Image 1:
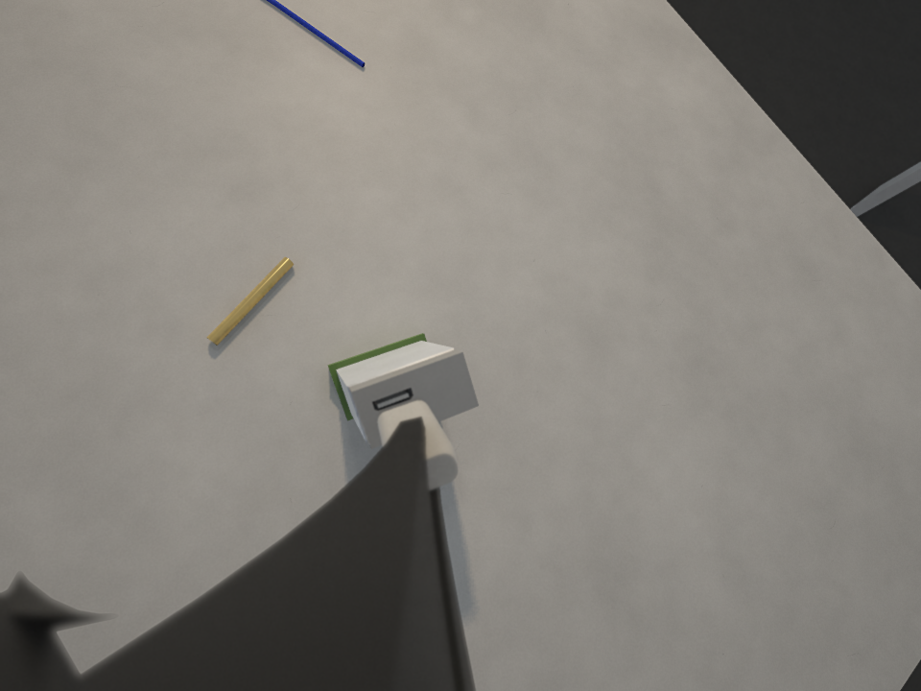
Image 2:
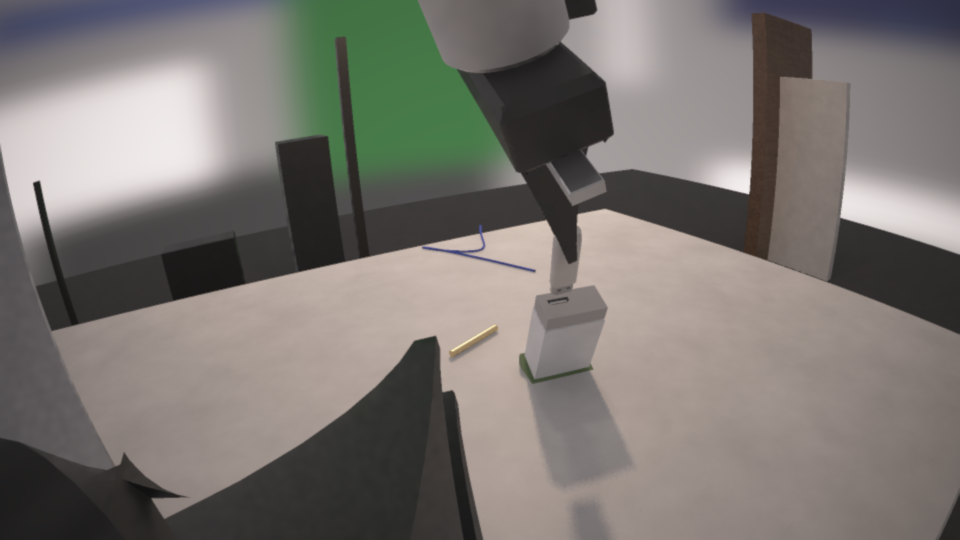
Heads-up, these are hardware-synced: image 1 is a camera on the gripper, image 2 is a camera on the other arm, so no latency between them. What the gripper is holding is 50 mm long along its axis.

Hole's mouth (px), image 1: (393, 401)
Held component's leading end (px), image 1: (400, 409)
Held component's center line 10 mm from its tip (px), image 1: (404, 419)
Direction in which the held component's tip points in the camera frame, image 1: [-0.24, -0.16, 0.96]
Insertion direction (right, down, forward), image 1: [-0.33, -0.07, 0.94]
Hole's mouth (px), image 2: (558, 301)
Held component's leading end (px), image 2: (561, 290)
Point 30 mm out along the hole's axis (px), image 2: (566, 265)
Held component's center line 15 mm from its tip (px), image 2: (563, 274)
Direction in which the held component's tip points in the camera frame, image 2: [0.05, 0.68, 0.74]
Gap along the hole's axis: 10.0 mm
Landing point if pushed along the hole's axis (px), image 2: (559, 302)
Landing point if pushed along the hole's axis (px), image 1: (394, 404)
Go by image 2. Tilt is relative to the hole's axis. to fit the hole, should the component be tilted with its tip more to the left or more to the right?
left
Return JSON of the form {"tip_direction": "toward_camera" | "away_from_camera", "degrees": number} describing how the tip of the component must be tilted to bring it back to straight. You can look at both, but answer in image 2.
{"tip_direction": "toward_camera", "degrees": 7}
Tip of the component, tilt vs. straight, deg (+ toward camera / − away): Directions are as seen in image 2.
-7°
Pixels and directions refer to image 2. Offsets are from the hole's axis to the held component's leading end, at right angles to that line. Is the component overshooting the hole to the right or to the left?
right
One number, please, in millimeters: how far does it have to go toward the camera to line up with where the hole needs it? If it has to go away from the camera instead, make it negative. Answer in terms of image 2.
-1.0 mm
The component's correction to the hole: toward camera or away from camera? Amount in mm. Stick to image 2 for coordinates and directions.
Away from camera, 1.0 mm.
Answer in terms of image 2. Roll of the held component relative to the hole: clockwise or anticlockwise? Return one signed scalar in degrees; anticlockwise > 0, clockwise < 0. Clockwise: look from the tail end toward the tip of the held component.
0
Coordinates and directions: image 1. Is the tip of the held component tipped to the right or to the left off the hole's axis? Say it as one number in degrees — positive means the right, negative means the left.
5
